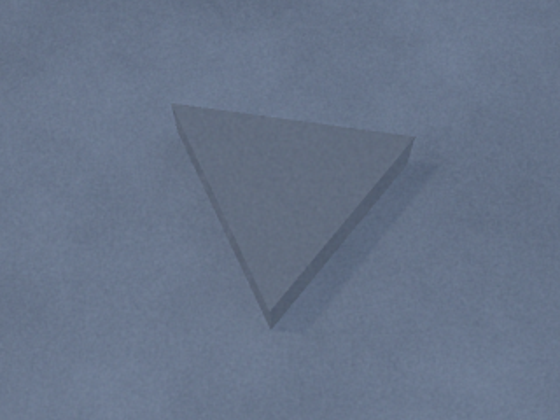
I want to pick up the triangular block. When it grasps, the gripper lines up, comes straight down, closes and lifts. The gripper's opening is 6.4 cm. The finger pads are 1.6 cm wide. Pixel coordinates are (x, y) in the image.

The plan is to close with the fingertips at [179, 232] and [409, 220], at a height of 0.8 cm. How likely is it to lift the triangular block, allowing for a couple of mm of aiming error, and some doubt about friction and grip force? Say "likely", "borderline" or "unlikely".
borderline
